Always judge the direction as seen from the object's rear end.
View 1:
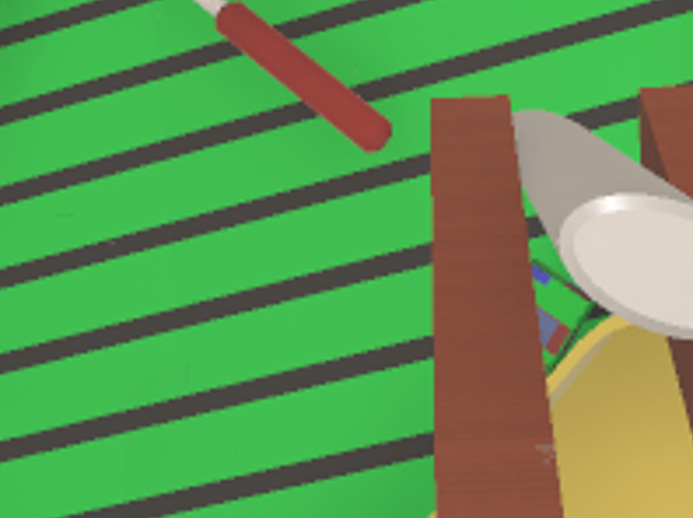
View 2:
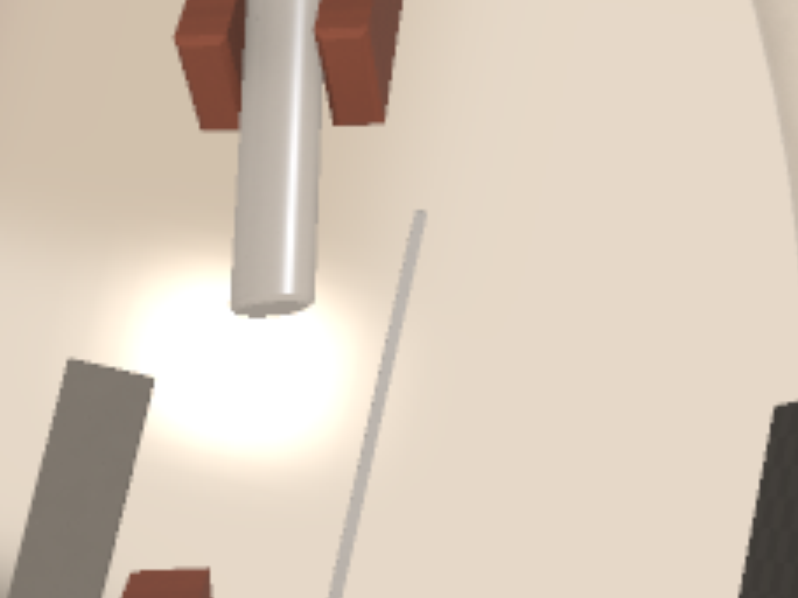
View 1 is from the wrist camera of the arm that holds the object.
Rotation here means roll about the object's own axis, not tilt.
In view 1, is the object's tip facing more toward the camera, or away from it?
Away
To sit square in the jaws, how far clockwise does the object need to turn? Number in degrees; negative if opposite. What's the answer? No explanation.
-21
